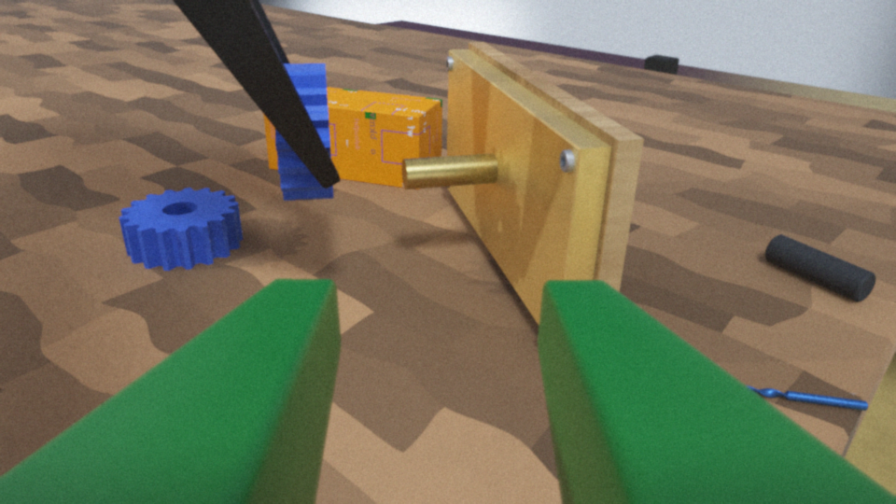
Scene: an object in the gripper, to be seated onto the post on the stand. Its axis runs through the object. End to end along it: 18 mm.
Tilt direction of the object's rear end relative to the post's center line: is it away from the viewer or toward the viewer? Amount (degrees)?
4 deg away
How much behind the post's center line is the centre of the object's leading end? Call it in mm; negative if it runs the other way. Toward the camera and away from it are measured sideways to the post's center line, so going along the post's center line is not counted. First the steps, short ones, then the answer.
Leading end at (329, 132), post at (404, 174)
Gap along the axis ≈ 28.2 mm
Pushed straight on, it lands at (405, 128)
Its miss has a component of 3.6 px toward the viewer
Scale that way ≈ 0.46 px/mm
Offset = 3.6 / 0.46 = 7.8 mm
=> -7.8
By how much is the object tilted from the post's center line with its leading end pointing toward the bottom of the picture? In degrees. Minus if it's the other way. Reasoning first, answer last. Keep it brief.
Leading end at (329, 132)
10 mm back along its center line: (301, 133)
If it were straight, that would be at (301, 133)
The difference has a component of 0.6 px toward the top of the picture
At about 2.79 px/mm, that's 0.6 / 2.79 = 0.2 mm
Its rear end leans asin(0.2 / 10) = 1° that way, so its leading end points toward the bottom of the picture
=> 1
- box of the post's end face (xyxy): [401, 158, 407, 189]
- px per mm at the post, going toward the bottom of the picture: 2.6
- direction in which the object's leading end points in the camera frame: [0.98, -0.06, 0.16]
